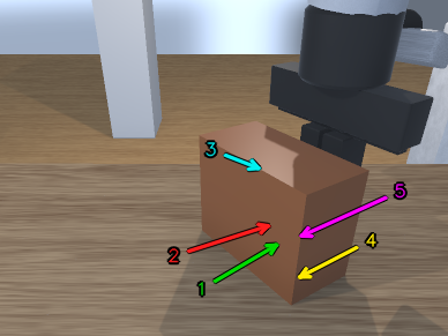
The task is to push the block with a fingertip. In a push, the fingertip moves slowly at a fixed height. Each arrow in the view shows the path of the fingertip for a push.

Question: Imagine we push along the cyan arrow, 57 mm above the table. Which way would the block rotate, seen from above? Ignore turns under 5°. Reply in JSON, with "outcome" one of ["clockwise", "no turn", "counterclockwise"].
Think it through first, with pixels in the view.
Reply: The push goes from (225, 155) to (258, 168).
In the view, it goes mostly right.
The center of mass is at (272, 205). Projected to the push's height, it's at (272, 195).
The push's line passes above the center of mass.
Pushing right, above the center of mass, turns it clockwise.
Answer: {"outcome": "clockwise"}
